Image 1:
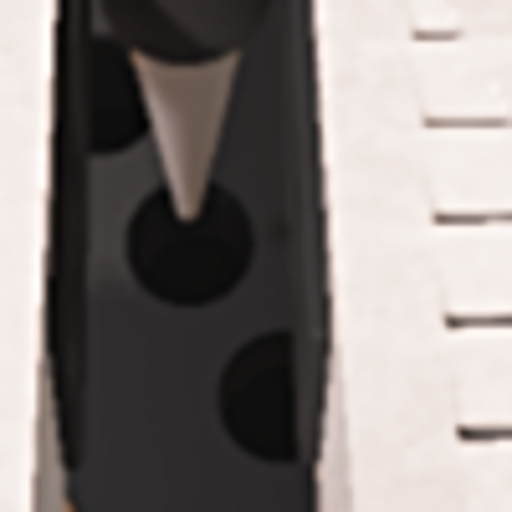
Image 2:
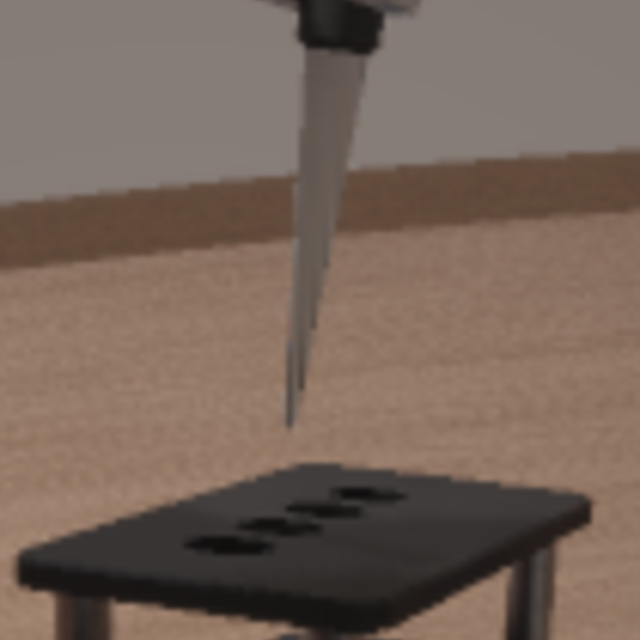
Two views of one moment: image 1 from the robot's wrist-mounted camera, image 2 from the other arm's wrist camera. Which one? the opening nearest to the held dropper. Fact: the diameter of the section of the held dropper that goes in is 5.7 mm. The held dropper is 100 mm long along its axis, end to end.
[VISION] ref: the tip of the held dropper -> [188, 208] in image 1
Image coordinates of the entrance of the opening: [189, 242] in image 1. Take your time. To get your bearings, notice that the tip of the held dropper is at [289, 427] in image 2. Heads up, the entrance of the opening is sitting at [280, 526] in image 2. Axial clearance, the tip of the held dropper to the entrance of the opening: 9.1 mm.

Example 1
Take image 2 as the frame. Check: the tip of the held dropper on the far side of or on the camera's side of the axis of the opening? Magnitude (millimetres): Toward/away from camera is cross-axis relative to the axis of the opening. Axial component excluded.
0.0 mm
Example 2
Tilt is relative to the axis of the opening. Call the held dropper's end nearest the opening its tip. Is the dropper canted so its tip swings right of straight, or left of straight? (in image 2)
Left
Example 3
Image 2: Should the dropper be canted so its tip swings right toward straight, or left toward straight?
Right
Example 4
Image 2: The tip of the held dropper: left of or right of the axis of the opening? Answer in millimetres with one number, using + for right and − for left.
+0.4
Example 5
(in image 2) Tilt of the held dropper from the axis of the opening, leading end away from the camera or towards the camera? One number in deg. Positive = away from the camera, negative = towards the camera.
-1
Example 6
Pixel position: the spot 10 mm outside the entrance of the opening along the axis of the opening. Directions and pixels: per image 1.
[183, 211]
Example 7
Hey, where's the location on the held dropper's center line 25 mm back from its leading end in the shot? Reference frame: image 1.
[186, 63]
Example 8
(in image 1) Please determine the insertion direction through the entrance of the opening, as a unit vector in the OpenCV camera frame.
[-0.05, 0.29, 0.96]
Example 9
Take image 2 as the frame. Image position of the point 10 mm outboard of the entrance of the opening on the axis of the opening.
[285, 418]
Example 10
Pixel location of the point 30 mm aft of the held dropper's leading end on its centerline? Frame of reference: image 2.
[331, 98]
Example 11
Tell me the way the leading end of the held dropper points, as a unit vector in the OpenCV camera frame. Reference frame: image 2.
[-0.12, 0.95, 0.29]
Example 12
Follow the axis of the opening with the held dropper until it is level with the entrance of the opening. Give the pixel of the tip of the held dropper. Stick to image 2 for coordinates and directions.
[284, 527]
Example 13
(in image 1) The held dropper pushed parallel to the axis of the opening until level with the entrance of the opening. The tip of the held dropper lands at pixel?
[193, 237]
